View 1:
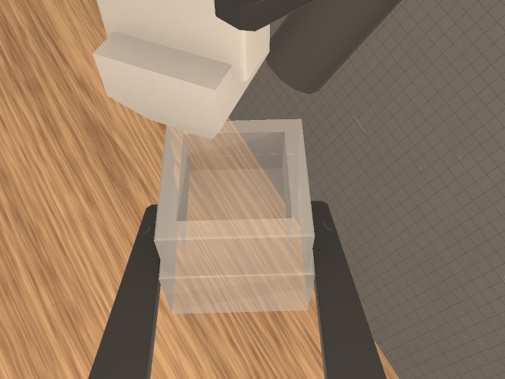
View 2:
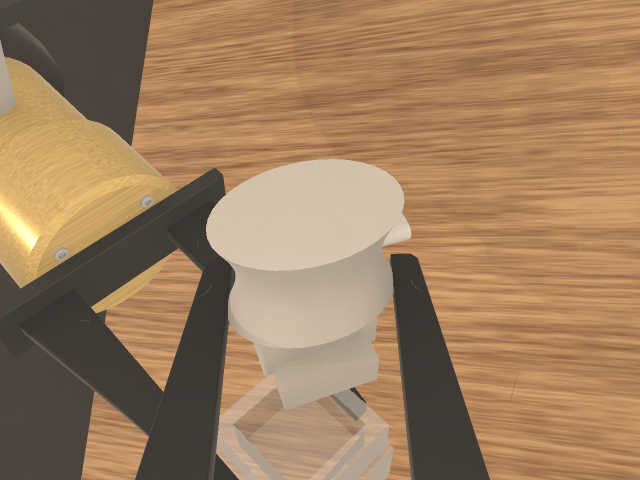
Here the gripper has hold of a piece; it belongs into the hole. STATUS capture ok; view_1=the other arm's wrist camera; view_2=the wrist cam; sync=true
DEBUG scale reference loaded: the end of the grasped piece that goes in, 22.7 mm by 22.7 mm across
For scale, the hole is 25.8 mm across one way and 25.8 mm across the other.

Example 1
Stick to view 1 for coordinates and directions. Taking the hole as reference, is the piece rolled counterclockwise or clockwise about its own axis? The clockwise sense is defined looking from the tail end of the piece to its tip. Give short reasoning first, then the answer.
Across its tip, its midline runs from (165, 95) to (227, 115)
Matched to the hole, that would run from (160, 106) to (230, 104)
So it's rolled about 25° clockwise
Final answer: Clockwise
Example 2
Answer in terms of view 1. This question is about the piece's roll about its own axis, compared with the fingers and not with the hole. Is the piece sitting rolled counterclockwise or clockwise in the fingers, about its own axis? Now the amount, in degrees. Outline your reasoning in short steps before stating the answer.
Across its tip, its midline runs from (165, 95) to (227, 115)
Square in the fingers, that would run from (172, 88) to (220, 122)
So it's rolled about 19° counterclockwise
Final answer: Counterclockwise, 19 degrees
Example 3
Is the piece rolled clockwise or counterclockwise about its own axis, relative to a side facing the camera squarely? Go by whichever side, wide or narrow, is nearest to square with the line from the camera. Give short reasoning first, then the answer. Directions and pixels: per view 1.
Across its tip, its midline runs from (165, 95) to (227, 115)
Square to the camera, that would run from (160, 109) to (230, 100)
So it's rolled about 33° clockwise
Final answer: Clockwise
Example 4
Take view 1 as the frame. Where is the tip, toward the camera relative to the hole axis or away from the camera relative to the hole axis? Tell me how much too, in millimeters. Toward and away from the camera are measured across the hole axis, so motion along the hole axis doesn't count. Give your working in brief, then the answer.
View 1: tip at (195, 105), hole at (234, 173)
View 2: tip at (316, 371), hole at (299, 424)
Let g be the gap along the axis, d the offset away from view 1's camera, and s the offset to the right in view 1
s ≈ -6.8 mm
In view 1 it looks 14.3 mm out along the axis: 0.61 g + 0.79 d + 0.04 s = 14.3
In view 2 it looks 12.1 mm out along the axis: 0.41 g - 0.68 d - 0.61 s = 12.1
Solving: g = 21.9 mm, d = 1.5 mm
Final answer: Away, 1.5 mm
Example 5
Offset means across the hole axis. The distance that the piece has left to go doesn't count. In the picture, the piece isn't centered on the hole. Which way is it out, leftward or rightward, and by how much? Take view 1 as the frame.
Leftward, 6.8 mm
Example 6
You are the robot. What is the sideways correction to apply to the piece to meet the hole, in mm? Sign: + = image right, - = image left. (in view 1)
+6.8 mm
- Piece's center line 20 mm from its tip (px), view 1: (183, 20)
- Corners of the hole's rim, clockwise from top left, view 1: (182, 134), (284, 131), (292, 218), (176, 221)
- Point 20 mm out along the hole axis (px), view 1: (230, 114)
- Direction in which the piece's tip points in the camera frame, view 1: [0.01, 0.58, 0.81]
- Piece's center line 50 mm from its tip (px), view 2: (308, 244)
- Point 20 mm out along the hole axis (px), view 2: (295, 390)
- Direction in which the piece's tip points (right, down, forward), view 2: [0.03, 0.65, 0.76]
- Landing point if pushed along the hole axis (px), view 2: (319, 409)
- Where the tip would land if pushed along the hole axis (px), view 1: (205, 171)
